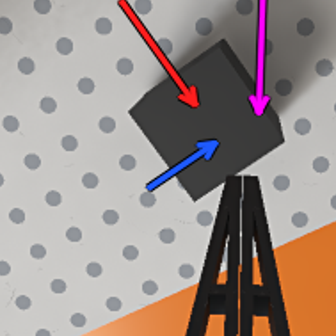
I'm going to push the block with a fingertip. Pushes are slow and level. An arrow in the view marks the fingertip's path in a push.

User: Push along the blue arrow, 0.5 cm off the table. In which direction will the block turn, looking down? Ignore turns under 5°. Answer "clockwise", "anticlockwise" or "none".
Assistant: anticlockwise
